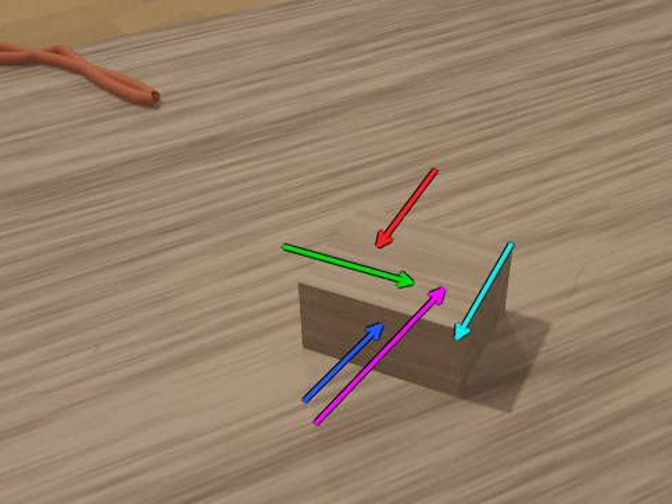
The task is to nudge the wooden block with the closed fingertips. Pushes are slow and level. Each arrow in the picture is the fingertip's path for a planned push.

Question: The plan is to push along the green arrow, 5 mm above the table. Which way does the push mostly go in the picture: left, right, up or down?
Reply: right

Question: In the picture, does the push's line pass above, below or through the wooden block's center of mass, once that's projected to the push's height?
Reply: Above it

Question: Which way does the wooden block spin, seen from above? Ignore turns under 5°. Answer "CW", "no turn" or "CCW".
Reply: CW
